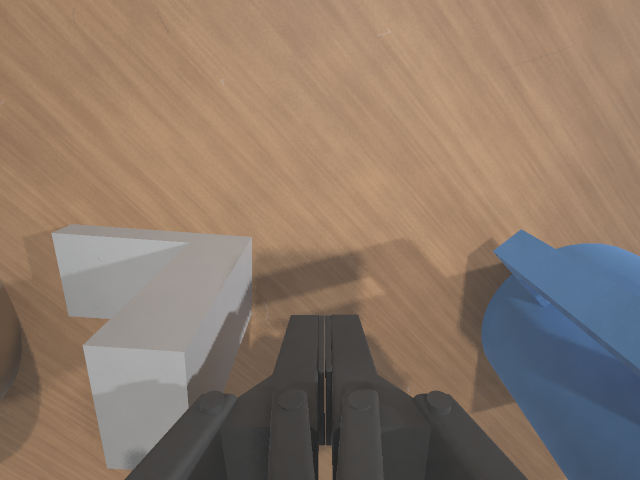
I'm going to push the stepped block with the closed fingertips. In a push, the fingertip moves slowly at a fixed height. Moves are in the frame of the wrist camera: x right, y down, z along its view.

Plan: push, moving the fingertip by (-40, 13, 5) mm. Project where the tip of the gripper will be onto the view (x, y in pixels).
(197, 384)

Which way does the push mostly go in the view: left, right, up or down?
left

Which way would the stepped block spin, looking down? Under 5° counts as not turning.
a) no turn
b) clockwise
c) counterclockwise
b

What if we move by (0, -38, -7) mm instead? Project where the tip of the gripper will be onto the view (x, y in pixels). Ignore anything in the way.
(325, 219)
